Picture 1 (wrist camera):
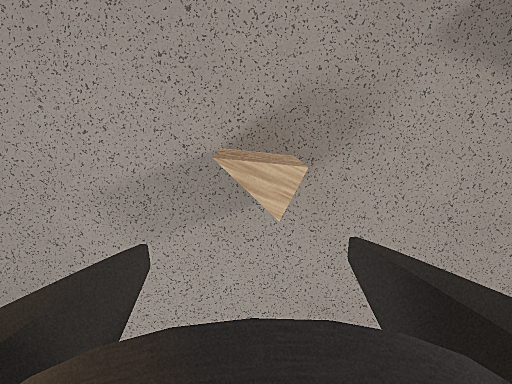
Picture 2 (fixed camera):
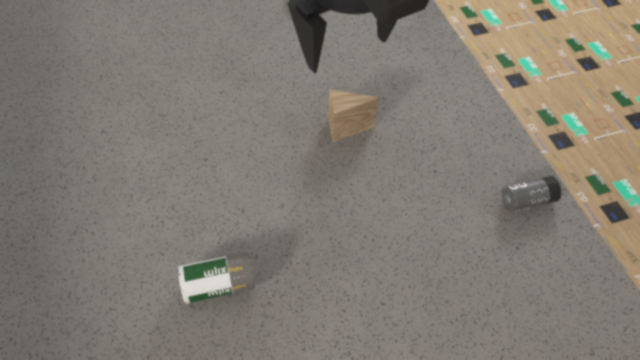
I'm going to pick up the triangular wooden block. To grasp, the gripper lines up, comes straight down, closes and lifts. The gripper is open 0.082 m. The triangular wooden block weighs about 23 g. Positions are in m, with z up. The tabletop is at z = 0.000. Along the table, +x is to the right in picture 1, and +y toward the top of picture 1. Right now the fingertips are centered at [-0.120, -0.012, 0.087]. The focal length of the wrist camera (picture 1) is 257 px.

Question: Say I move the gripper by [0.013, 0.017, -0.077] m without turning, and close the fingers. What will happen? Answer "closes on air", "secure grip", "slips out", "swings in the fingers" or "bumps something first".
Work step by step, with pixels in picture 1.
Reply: Open fingertips: [206, 174] and [325, 171]
Their height above the table: 0.009 m
Way in: clear.
The fingers overlap it by 0.035 m from their tips.
Width at the pads: 0.045 m
Once gripped, the pads press on it about 15° from head-on.
Weight: about 23 g
Center of mass: [264, 174], 0.002 m horizontally from the middle of where it's gripped
The pads can hold that.
Answer: secure grip

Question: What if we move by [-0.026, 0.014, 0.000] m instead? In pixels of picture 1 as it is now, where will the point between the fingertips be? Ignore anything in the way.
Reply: [183, 220]

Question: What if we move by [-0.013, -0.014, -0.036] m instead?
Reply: [225, 242]

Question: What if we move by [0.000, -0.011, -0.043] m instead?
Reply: [248, 231]

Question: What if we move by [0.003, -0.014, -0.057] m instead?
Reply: [253, 225]

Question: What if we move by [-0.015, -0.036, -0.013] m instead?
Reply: [219, 303]

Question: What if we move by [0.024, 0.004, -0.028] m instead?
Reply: [295, 217]

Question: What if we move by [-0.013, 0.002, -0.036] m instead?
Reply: [223, 215]

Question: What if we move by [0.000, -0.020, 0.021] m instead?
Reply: [251, 332]
